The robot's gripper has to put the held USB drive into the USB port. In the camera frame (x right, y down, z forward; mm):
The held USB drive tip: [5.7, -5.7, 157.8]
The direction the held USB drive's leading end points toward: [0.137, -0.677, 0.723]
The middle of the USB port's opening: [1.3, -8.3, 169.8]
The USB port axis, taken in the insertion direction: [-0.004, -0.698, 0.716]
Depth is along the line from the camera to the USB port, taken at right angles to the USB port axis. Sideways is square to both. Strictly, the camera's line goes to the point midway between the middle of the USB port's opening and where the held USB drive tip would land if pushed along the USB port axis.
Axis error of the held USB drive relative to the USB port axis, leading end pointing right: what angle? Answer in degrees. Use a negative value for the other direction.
8
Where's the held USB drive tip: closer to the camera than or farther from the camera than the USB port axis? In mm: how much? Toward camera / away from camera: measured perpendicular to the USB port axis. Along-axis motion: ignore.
Closer, 6.4 mm
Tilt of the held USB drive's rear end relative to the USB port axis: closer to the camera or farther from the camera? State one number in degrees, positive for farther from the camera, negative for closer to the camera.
-2
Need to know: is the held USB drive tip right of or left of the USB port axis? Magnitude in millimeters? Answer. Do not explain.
Right, 4.5 mm
